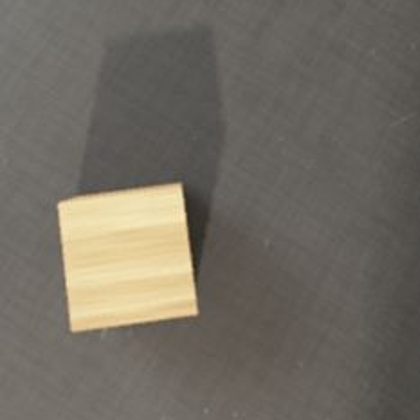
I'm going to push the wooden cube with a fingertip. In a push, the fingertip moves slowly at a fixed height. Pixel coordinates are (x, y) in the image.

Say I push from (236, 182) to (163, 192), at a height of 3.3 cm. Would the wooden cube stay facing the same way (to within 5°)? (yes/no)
no
